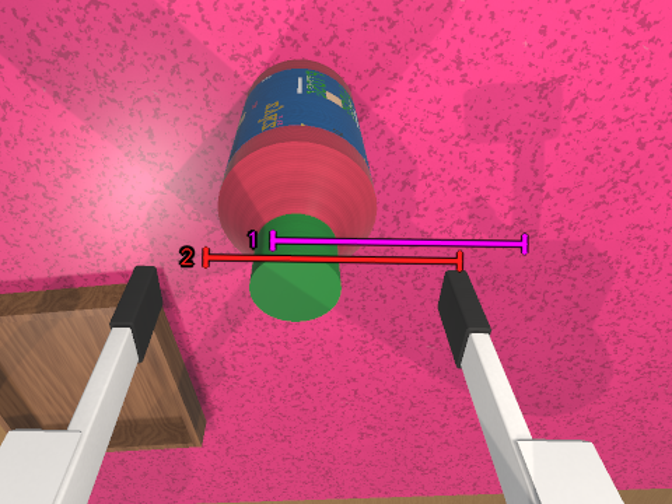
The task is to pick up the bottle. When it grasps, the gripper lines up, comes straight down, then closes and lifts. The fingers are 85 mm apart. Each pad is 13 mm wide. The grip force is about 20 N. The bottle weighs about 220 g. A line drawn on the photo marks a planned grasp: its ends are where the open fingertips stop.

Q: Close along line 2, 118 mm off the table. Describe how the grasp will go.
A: It's held firmly, and lifts cleanly.
